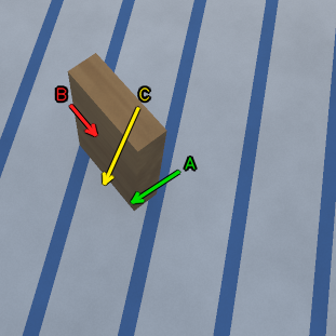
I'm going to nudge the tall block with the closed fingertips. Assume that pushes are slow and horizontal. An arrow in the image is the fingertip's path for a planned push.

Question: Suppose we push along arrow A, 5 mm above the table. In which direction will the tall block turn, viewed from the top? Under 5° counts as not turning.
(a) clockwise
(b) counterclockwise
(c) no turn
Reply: a
